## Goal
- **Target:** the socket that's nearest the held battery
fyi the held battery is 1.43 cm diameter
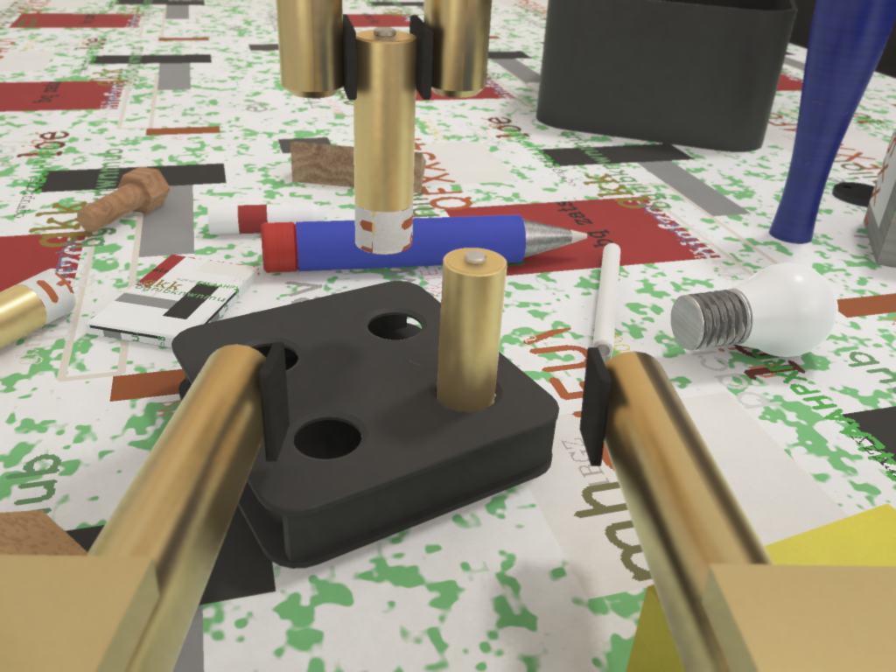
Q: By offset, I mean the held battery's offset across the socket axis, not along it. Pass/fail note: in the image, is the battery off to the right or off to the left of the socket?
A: Off to the left

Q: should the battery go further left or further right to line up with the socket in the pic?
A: further right

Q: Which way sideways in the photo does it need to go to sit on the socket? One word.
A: right

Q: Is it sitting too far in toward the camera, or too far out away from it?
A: Too far in toward the camera
